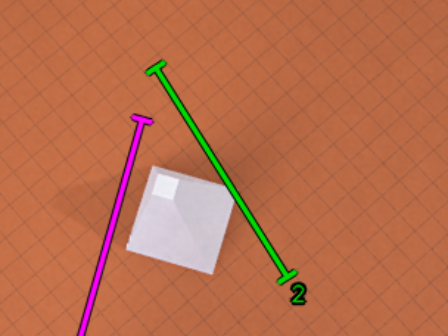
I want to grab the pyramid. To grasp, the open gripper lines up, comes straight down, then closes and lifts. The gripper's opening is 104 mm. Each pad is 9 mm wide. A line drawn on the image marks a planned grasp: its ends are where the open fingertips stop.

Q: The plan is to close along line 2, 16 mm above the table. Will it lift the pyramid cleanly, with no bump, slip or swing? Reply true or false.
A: false
